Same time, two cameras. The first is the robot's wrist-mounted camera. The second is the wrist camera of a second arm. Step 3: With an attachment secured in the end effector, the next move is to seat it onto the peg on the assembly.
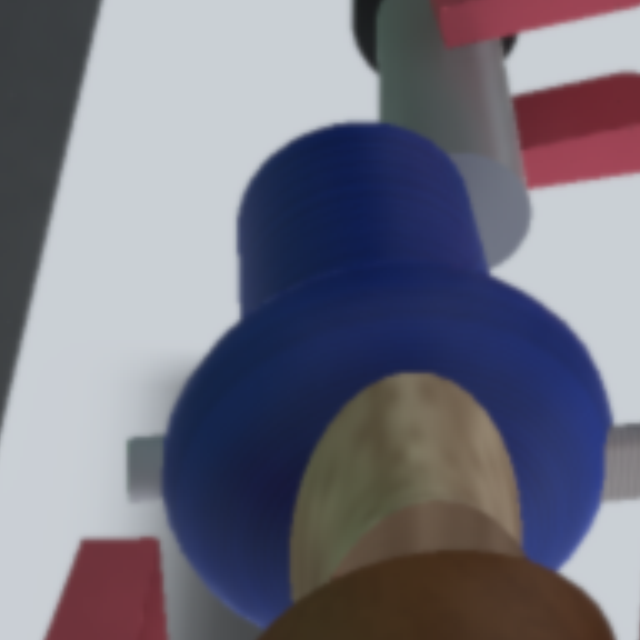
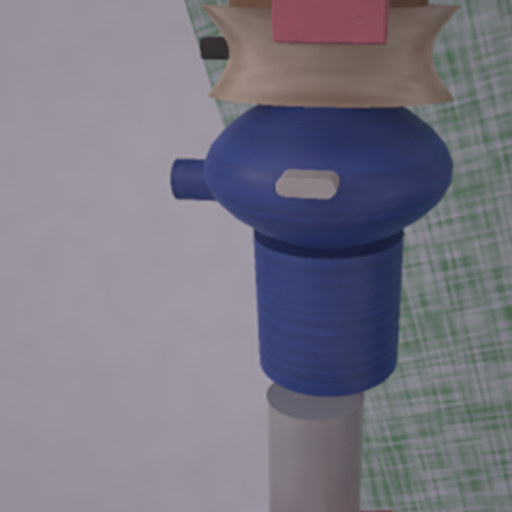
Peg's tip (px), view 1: [456, 216]
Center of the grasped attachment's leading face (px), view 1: [354, 219]
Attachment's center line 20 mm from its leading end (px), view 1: [375, 354]
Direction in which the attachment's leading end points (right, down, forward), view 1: [-0.15, -0.42, 0.90]
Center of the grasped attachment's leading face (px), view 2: [328, 357]
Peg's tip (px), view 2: [315, 393]
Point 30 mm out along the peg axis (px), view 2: [317, 201]
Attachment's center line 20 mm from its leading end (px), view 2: [328, 246]
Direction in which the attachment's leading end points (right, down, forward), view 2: [0.00, 0.91, 0.41]
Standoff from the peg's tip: 1.1 mm
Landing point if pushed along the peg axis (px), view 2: [328, 363]
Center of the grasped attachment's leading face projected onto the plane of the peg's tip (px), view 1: [354, 213]

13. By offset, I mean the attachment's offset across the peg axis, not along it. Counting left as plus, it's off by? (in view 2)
-2.0 mm

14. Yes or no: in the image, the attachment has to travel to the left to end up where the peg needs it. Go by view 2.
Yes

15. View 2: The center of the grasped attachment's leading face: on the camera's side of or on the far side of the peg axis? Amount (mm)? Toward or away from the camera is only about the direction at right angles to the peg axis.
10.0 mm to the far side

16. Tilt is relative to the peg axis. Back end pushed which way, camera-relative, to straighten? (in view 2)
Away from the camera.

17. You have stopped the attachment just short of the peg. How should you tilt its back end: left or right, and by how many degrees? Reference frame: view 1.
Left, 5°

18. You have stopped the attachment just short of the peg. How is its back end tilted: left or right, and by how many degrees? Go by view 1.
Right, 5°

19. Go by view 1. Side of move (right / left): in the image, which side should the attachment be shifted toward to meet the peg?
Right

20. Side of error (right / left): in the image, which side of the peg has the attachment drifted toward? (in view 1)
Left

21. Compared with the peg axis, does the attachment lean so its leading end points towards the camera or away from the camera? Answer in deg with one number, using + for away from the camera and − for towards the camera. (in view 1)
0
